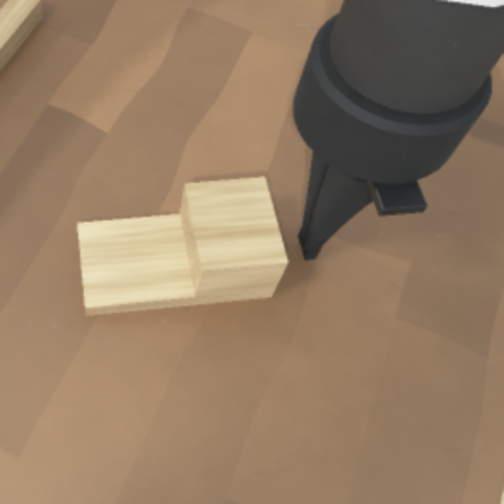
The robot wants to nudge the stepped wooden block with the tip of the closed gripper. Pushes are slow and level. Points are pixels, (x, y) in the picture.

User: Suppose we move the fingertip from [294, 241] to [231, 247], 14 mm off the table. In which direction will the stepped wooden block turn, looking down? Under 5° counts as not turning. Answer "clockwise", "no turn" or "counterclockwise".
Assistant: no turn
